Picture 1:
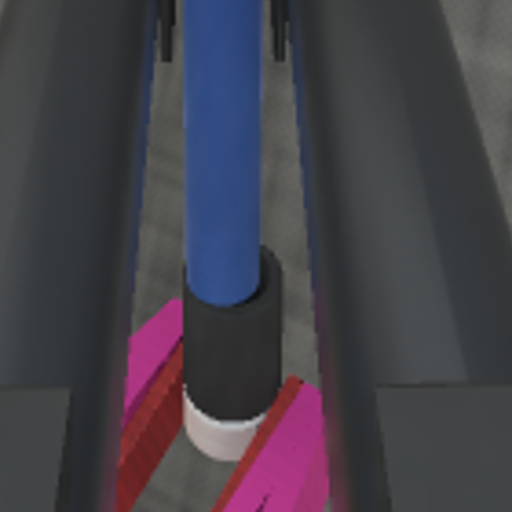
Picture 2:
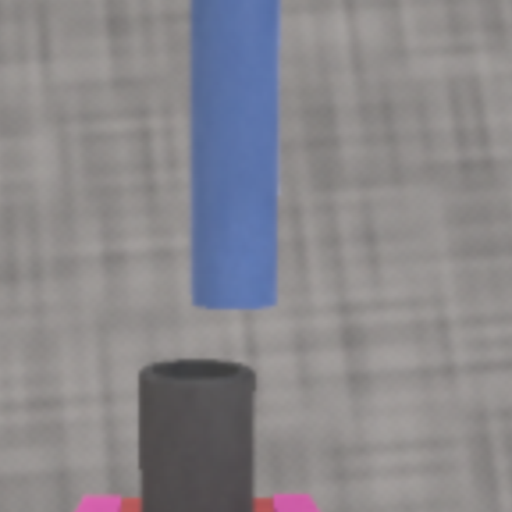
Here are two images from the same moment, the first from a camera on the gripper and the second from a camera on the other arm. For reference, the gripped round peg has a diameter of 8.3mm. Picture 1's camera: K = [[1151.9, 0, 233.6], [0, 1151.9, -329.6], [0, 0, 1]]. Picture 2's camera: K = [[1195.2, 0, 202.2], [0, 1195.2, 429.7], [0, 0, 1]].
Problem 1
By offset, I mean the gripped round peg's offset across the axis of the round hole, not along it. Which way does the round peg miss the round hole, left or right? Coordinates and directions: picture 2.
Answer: right

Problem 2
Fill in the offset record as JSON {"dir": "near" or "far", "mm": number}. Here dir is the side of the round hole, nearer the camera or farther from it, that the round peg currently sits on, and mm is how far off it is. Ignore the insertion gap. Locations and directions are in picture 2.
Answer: {"dir": "near", "mm": 6.7}
